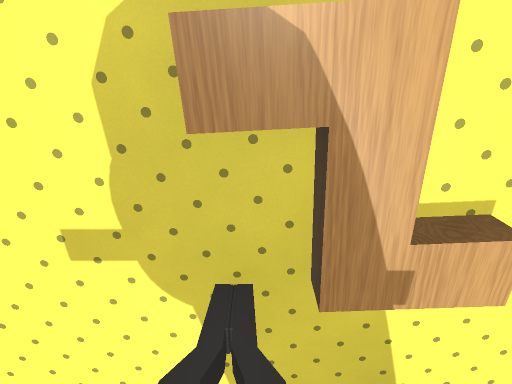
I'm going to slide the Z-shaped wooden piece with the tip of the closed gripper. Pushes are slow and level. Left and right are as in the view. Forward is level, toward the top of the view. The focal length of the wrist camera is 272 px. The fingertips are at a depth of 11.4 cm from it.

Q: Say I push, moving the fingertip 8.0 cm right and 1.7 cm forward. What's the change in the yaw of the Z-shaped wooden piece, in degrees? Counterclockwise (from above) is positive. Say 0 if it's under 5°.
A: 43

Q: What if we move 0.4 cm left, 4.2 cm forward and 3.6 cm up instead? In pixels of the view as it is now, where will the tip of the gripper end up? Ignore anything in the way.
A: [200, 272]
